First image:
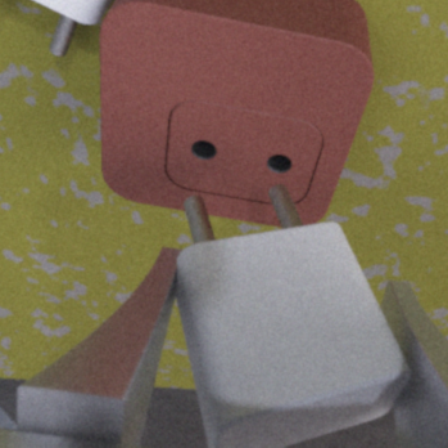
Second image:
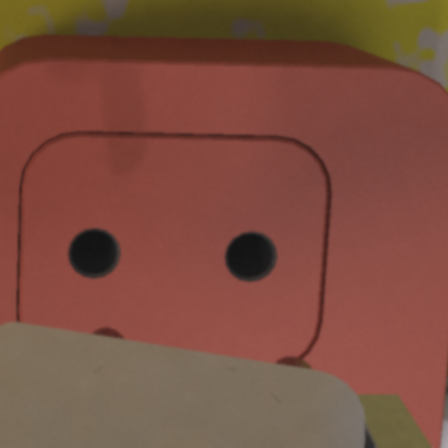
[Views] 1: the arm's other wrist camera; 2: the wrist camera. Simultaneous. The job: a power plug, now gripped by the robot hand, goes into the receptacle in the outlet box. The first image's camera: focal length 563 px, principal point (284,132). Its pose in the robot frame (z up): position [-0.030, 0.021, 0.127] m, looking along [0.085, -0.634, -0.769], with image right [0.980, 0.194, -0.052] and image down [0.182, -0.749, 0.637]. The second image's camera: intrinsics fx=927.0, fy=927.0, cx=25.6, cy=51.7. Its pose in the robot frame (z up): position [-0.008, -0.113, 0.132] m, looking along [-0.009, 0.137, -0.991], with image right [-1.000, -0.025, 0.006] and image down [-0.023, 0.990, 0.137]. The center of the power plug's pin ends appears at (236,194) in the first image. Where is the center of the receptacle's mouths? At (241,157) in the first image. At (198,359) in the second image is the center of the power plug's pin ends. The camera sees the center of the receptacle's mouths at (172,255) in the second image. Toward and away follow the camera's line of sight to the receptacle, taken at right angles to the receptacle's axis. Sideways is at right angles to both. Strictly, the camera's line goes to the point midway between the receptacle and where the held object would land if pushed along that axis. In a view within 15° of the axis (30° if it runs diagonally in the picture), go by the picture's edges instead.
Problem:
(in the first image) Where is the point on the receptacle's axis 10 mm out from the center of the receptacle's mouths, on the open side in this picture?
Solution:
(237,185)
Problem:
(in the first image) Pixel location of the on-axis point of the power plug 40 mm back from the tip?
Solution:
(296,368)
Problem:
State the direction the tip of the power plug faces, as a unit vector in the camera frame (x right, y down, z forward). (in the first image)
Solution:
[-0.32, -0.67, 0.67]
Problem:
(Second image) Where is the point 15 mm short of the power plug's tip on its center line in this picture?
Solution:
(165,430)
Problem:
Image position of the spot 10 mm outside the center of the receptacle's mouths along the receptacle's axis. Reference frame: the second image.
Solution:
(187,287)
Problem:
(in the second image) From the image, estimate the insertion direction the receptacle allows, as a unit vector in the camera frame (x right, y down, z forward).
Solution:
[-0.01, -0.14, 0.99]
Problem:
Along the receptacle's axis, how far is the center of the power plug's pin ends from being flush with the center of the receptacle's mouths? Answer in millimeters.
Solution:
17.5 mm
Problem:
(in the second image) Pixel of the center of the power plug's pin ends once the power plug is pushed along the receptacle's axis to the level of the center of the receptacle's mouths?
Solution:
(171,292)
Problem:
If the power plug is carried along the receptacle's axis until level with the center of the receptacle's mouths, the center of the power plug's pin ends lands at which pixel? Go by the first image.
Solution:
(244,142)
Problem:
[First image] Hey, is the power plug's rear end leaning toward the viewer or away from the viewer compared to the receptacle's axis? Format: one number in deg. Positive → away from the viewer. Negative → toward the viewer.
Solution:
1
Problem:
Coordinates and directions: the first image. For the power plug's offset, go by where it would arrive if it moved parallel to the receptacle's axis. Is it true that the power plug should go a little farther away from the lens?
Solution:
Yes
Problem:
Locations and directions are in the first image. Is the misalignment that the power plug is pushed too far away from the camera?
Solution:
No
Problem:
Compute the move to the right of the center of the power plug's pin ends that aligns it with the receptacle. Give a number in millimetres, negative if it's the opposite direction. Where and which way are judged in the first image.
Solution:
-0.1
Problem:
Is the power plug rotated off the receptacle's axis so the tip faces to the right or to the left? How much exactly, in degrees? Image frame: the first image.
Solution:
Left, 22°
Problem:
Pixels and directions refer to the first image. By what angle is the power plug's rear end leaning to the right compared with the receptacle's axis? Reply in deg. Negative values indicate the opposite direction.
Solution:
22
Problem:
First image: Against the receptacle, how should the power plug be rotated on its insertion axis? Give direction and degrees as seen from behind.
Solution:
Clockwise 2°
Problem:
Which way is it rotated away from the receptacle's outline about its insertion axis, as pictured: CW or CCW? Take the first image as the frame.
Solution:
CCW
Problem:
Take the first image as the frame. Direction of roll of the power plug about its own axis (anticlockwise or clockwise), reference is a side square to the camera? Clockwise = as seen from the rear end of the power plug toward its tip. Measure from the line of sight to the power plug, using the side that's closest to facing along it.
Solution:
Clockwise
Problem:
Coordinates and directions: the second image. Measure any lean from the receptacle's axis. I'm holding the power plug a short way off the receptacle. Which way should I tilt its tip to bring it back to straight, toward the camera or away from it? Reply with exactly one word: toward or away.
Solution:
toward
